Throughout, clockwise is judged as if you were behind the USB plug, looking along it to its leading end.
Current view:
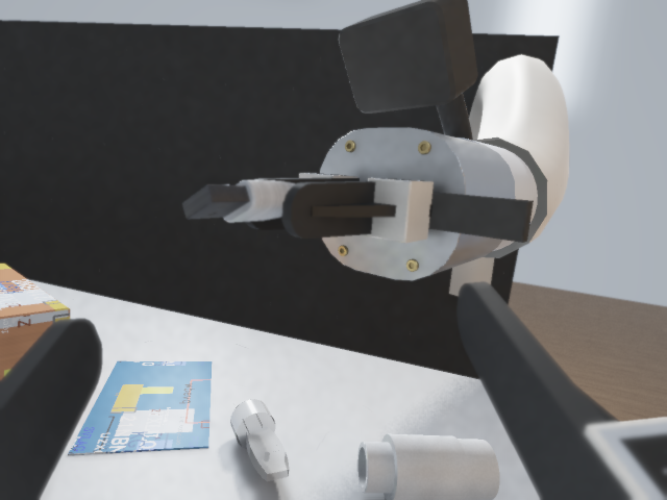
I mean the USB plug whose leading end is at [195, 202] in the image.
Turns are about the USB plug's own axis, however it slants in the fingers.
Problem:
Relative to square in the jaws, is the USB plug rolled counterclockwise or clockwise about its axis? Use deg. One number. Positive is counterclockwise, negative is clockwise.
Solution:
-27
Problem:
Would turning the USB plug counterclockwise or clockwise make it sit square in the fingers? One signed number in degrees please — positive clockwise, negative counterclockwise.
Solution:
-27
